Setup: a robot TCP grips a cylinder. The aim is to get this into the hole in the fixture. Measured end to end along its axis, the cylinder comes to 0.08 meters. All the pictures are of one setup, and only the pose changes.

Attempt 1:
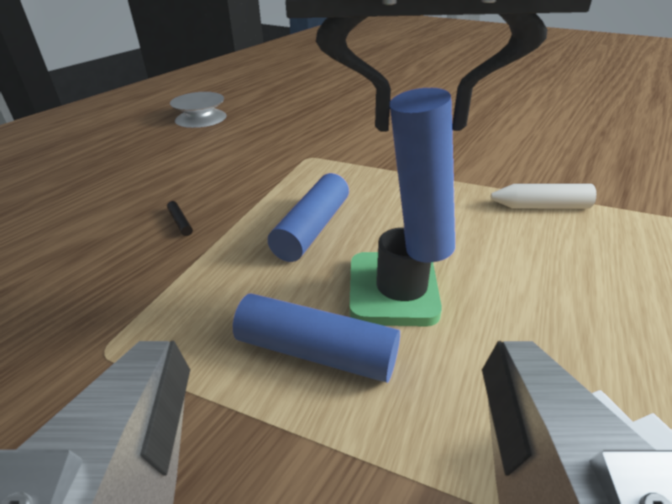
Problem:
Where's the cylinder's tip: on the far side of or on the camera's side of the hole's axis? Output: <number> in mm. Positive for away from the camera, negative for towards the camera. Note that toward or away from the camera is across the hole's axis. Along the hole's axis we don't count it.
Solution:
-5.1
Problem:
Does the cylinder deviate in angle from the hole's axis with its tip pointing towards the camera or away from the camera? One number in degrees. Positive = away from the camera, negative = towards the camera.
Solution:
4
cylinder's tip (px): (430, 246)

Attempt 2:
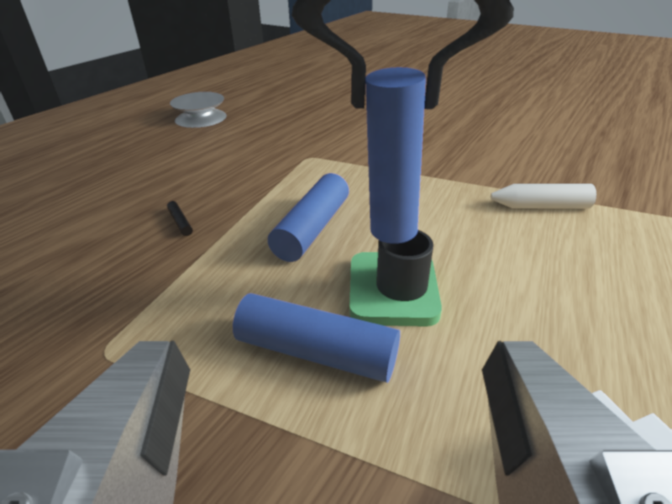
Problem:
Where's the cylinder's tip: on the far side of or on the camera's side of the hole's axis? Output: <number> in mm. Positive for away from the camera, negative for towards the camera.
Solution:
0.2
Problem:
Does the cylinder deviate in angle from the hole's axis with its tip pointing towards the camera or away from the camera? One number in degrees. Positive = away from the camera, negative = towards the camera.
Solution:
2
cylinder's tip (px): (393, 228)

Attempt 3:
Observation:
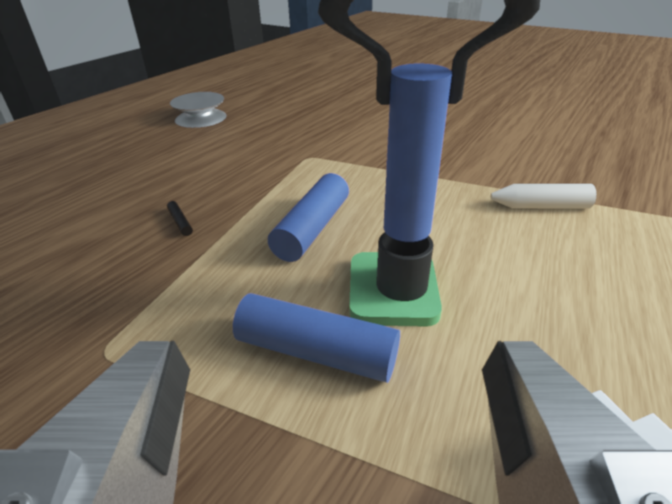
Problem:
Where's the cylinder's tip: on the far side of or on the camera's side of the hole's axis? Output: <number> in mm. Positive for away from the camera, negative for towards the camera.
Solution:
0.0
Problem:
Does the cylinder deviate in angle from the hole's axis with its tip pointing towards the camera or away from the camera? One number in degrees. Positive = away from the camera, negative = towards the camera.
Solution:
0
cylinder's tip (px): (407, 227)

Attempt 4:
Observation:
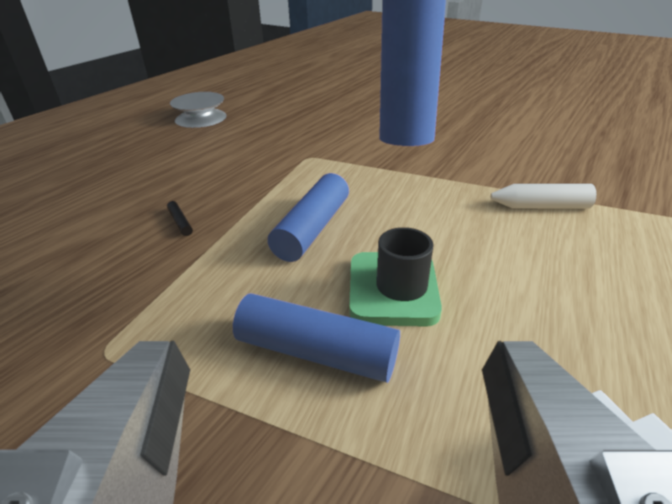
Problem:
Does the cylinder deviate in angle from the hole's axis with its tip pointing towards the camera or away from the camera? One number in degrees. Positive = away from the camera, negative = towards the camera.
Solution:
-8
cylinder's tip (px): (406, 138)

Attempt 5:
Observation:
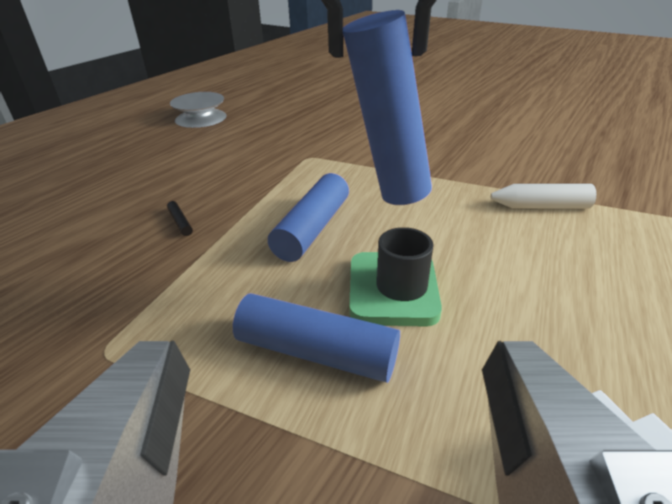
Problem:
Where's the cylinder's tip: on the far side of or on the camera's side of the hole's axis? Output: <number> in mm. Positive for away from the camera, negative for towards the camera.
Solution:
-0.5
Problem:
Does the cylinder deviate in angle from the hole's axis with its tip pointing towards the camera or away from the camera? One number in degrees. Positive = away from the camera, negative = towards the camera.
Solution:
3
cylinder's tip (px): (406, 191)

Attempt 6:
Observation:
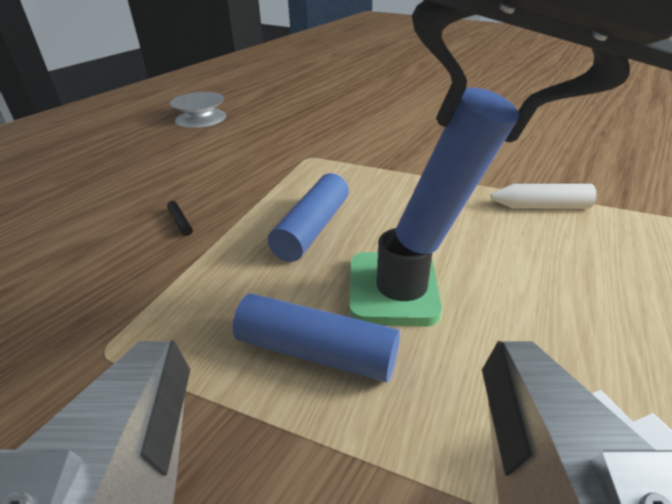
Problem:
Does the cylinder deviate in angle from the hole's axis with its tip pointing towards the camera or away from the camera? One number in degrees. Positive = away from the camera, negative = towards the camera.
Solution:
8
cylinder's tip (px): (418, 235)

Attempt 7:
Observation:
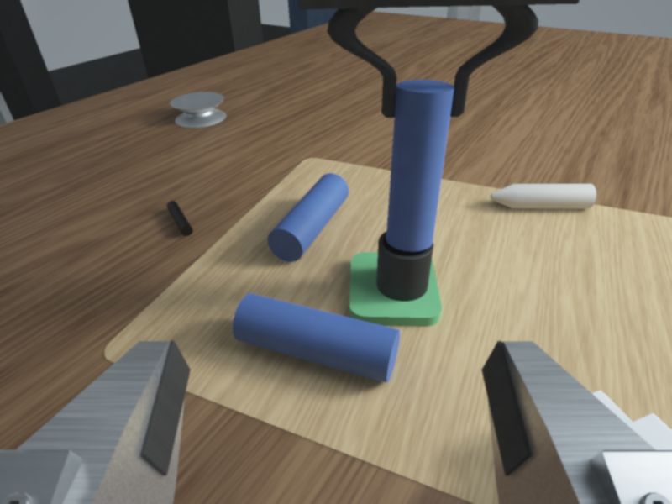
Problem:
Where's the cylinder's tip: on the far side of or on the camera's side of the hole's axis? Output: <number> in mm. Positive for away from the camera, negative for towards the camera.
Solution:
0.9
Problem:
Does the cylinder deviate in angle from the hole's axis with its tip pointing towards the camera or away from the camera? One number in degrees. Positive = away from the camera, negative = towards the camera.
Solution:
-4
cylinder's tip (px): (409, 238)

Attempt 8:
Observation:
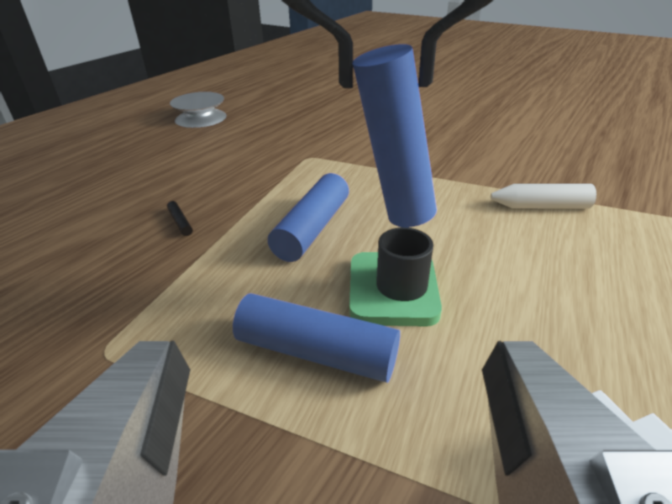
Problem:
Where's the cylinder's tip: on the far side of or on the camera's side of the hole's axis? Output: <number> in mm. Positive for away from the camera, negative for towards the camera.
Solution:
0.4
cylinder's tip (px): (412, 213)
